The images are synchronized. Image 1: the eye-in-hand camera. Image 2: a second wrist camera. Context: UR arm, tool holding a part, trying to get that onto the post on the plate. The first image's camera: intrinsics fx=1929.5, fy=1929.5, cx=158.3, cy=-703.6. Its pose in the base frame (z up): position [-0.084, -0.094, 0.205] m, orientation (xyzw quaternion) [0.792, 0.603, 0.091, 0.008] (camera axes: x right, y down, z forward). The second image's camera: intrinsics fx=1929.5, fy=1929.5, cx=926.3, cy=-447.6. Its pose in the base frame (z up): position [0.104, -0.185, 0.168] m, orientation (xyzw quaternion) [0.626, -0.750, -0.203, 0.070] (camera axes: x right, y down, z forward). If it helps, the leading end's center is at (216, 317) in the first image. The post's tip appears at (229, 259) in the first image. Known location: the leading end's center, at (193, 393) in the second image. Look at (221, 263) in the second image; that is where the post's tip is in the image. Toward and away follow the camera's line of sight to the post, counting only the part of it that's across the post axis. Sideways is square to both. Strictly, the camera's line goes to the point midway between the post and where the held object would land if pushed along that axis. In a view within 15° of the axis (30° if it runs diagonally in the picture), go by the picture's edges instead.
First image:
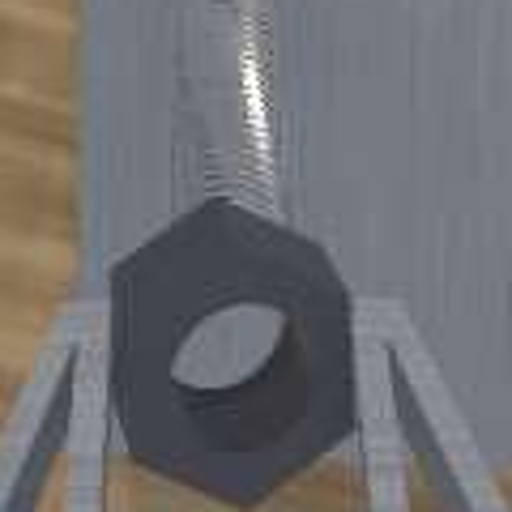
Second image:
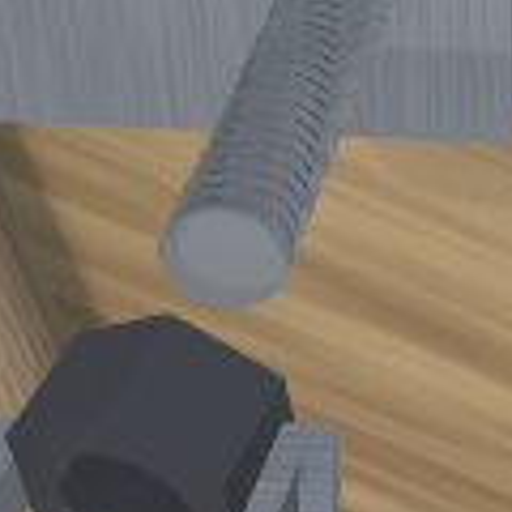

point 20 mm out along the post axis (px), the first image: (231, 438)
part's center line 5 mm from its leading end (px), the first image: (231, 353)
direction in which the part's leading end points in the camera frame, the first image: [-0.19, 0.01, 0.98]
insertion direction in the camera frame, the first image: [0.03, -0.12, 0.99]
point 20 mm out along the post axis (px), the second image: (124, 488)
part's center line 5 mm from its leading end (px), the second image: (154, 456)
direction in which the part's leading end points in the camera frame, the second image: [0.22, -0.50, 0.84]
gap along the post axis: 10.2 mm
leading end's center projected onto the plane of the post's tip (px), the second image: (238, 285)
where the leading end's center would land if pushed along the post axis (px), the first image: (216, 234)
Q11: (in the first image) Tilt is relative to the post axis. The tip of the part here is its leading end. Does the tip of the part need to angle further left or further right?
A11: Further right
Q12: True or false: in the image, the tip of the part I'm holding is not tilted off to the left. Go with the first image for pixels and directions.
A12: False
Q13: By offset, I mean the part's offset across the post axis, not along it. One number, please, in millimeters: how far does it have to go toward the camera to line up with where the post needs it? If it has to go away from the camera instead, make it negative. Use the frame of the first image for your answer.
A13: -2.2 mm
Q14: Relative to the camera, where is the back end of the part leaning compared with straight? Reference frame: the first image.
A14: Toward the camera
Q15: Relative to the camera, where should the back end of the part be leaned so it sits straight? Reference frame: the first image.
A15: Away from the camera
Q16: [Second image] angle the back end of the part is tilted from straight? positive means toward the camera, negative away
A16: -12°
